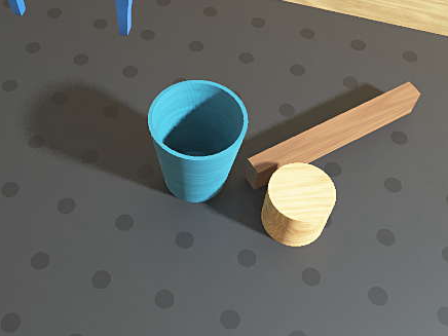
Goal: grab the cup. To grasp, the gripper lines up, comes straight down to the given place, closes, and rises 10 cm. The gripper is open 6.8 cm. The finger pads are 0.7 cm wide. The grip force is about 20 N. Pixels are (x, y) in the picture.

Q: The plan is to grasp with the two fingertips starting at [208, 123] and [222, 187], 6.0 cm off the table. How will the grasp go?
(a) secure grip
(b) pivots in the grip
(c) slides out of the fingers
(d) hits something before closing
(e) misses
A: a
